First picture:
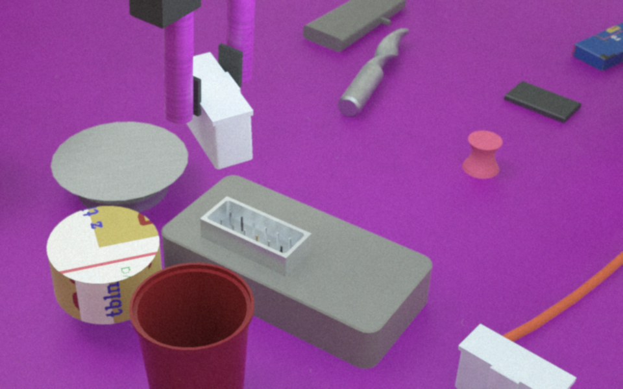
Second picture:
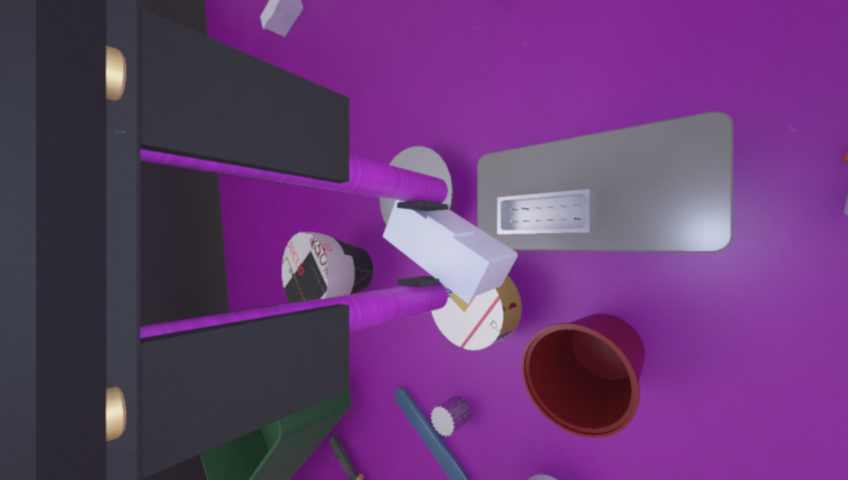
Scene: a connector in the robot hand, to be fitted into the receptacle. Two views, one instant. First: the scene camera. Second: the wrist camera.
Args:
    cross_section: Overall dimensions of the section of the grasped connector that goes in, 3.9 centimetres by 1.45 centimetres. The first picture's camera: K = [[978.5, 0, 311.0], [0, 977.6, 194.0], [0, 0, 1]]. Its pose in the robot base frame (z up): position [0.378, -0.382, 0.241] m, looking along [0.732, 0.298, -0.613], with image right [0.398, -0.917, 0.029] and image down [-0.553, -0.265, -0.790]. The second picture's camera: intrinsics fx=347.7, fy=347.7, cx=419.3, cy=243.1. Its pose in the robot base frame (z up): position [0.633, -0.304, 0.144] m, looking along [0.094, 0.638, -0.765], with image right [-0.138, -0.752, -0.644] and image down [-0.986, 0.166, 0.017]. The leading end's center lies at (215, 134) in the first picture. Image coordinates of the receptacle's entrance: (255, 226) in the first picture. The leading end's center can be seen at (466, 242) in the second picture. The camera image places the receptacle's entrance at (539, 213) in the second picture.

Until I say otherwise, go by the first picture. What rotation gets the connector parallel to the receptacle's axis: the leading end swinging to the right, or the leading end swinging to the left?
Left

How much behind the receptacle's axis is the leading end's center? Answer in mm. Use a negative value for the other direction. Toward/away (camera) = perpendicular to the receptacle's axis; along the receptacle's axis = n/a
-4.7

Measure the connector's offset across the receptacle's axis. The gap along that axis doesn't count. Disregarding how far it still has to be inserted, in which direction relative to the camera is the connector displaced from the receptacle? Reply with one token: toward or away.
toward

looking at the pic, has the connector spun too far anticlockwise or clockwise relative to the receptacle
clockwise

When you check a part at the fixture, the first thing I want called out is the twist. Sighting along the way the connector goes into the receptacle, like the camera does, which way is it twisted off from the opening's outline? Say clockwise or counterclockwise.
clockwise

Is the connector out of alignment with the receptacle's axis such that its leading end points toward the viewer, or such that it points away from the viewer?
Away

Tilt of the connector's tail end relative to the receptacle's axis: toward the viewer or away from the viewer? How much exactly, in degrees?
3° toward

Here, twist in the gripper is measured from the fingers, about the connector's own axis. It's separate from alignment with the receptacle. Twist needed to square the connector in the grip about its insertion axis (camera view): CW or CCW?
CCW

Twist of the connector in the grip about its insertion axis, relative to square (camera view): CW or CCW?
CW
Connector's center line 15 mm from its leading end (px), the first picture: (212, 102)
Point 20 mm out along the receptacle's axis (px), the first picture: (254, 187)
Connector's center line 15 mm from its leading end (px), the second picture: (443, 245)
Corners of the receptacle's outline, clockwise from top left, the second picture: (500, 200), (585, 193), (585, 228), (500, 230)
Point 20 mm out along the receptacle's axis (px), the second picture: (521, 211)
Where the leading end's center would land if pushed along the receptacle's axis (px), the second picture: (521, 240)
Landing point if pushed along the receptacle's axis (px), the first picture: (218, 234)
